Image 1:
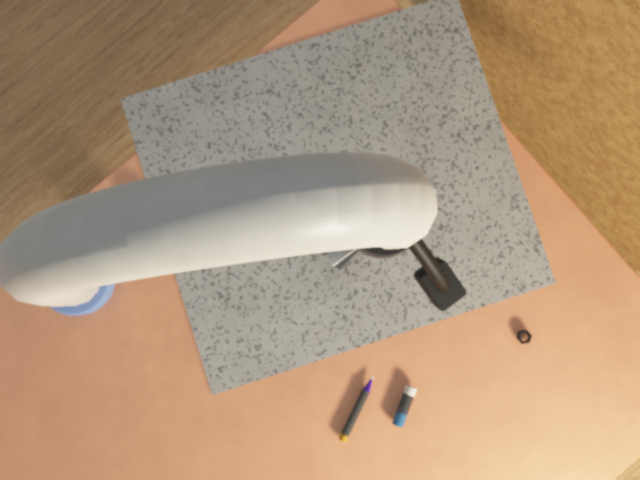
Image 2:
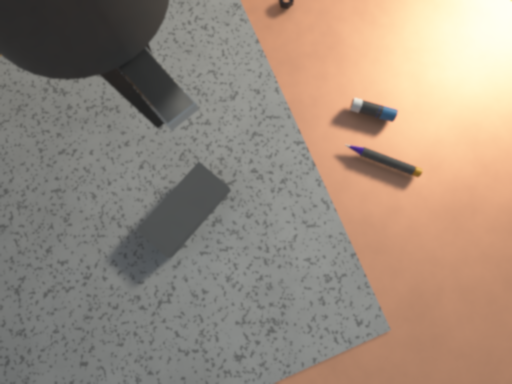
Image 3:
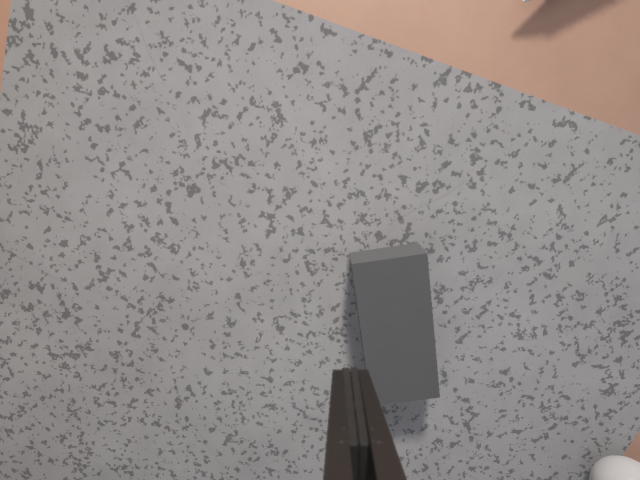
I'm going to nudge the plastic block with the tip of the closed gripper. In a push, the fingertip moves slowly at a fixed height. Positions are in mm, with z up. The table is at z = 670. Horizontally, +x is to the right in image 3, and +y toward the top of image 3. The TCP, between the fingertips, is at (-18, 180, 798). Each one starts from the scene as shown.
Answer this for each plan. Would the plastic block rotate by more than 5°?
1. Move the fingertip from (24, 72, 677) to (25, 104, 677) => No
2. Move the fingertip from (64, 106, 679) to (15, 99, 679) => Yes
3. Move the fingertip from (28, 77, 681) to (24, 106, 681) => No
